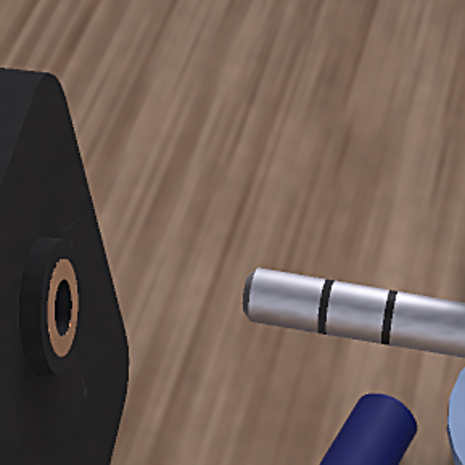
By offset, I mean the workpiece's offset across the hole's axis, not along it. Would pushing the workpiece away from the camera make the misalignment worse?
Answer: No
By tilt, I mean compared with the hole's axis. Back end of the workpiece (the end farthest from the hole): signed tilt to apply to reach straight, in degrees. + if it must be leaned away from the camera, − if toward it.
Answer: 3°
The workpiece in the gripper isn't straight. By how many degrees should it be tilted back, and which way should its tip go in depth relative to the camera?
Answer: 3°, tip toward the camera
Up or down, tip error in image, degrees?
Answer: Up 4°
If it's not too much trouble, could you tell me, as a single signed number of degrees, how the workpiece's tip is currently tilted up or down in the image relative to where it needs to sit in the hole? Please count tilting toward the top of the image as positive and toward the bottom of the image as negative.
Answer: +4°
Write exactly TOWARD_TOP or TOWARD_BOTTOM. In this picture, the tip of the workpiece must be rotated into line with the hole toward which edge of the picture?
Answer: TOWARD_BOTTOM
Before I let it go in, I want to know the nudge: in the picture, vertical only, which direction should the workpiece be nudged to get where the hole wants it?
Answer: Down
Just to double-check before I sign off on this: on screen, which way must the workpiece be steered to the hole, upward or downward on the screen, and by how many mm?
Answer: Downward, 4 mm
